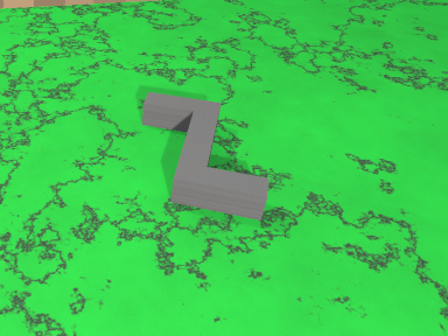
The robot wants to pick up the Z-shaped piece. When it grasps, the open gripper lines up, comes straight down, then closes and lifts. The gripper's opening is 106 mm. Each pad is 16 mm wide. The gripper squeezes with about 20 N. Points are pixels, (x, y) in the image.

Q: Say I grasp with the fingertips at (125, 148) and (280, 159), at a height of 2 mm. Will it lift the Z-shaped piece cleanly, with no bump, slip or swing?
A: Yes
